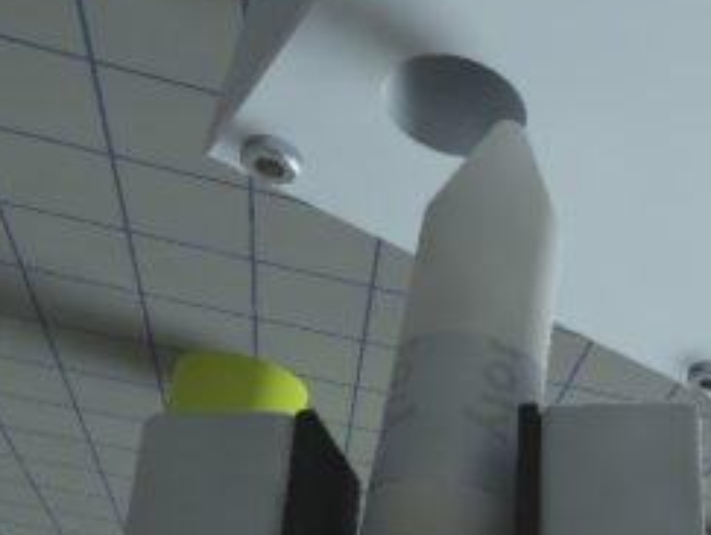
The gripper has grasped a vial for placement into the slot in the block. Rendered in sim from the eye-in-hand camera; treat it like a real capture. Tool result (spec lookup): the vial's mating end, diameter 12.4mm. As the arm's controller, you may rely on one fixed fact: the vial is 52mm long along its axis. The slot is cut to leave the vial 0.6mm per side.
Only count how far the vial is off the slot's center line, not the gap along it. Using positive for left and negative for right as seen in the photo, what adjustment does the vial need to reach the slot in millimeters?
+5.3 mm

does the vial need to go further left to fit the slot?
yes

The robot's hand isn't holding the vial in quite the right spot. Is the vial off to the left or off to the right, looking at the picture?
It's off to the right.
